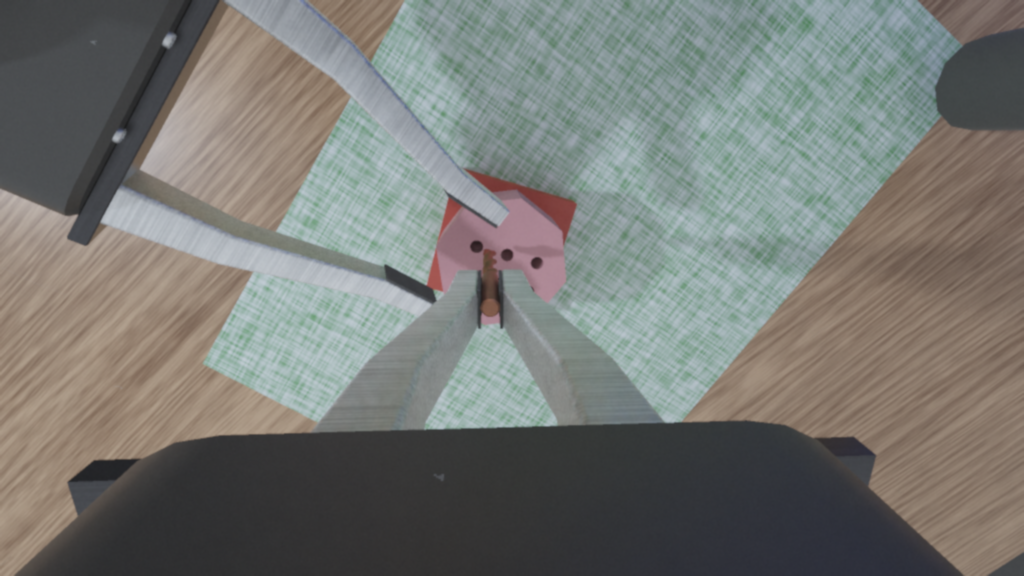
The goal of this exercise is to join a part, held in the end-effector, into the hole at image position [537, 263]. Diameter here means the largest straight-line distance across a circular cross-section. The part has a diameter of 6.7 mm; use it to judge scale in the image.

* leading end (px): (489, 252)
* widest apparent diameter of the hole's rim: 13 px
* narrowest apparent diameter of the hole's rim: 12 px
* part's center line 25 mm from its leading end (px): (489, 264)
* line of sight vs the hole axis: 15.4°
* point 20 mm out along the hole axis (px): (540, 272)
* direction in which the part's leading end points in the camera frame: [-0.06, -0.29, 0.95]
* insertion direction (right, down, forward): [-0.06, -0.29, 0.95]
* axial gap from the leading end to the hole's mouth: 13.1 mm
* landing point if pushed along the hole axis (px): (489, 247)
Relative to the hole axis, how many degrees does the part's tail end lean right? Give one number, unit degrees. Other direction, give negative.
0.0
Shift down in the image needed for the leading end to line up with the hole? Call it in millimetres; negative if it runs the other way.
+9.3
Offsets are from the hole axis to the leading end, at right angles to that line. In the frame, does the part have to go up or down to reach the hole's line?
It has to go down in the frame.
